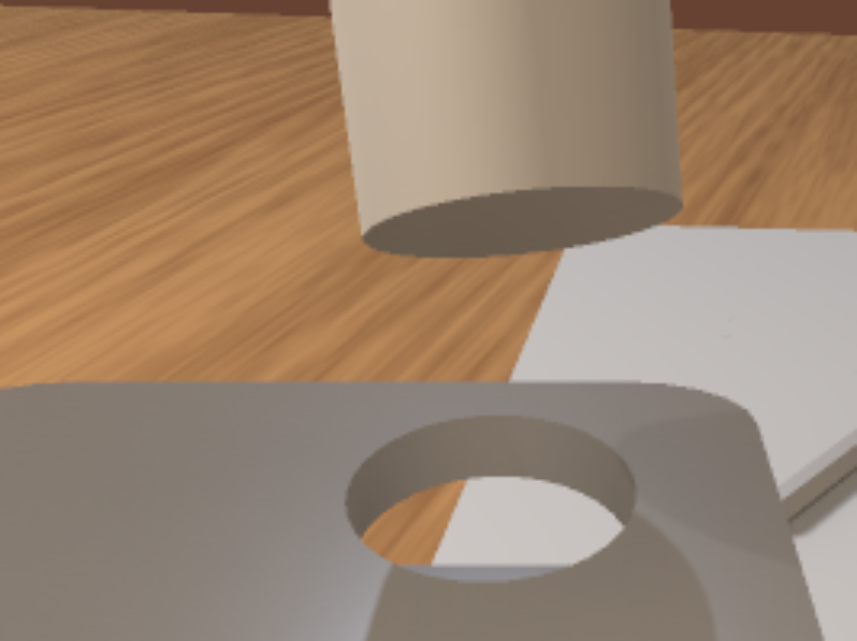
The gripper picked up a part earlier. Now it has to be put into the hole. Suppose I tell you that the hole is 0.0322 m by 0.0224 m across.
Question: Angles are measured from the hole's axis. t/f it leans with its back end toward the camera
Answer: false

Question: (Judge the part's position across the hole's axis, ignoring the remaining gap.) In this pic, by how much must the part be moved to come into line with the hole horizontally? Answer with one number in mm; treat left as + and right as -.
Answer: +2.8 mm

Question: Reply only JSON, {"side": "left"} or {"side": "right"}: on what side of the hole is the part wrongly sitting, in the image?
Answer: {"side": "right"}

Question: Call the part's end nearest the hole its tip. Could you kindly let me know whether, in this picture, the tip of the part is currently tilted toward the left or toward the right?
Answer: The tip is tilted toward the right.

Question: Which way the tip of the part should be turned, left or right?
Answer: It should be turned to the left.
